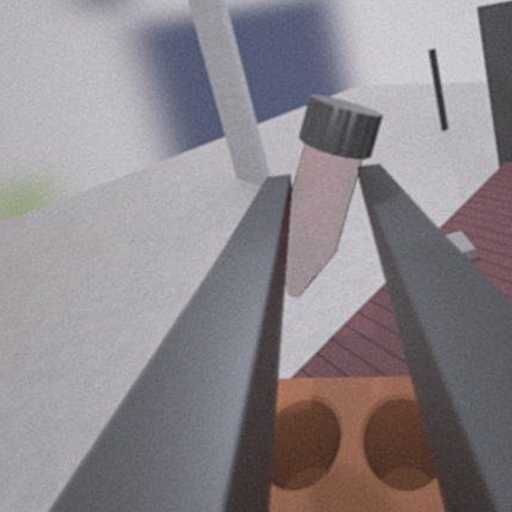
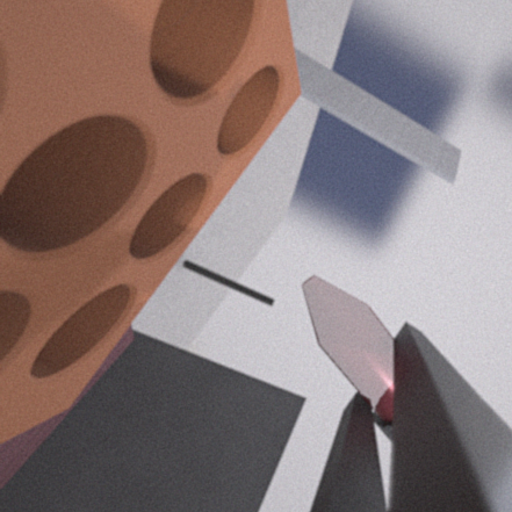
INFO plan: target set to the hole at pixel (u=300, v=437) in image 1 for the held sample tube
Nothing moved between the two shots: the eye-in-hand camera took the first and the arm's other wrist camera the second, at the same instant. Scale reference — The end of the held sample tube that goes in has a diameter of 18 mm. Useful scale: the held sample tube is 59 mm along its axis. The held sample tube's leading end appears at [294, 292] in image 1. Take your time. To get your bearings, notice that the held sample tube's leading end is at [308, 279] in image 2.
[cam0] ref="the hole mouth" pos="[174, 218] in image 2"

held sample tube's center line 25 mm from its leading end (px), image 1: [316, 214]
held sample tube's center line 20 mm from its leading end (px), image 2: [351, 334]
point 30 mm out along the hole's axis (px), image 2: [301, 297]
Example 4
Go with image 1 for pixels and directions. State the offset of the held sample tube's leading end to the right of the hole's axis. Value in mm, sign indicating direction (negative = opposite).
3
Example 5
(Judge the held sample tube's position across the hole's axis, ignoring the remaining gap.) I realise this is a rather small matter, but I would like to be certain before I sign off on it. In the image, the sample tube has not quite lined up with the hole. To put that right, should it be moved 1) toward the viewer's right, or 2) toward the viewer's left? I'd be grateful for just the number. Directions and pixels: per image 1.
2
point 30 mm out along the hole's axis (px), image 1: [288, 341]
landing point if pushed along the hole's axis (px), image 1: [303, 371]
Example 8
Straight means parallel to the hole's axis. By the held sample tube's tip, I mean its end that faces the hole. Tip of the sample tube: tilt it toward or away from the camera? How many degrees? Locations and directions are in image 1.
Away, 1.8°
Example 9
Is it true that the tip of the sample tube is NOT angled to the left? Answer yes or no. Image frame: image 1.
no
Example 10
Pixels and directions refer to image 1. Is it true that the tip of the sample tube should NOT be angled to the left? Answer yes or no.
yes
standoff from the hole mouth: 28 mm
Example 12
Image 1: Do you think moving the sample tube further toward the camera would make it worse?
No
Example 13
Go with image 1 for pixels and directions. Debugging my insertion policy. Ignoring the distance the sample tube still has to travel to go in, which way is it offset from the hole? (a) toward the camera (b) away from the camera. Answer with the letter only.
b
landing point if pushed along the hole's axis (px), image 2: [212, 219]
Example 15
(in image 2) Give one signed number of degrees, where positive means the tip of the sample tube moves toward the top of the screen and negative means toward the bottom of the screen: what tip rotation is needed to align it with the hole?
-18.7
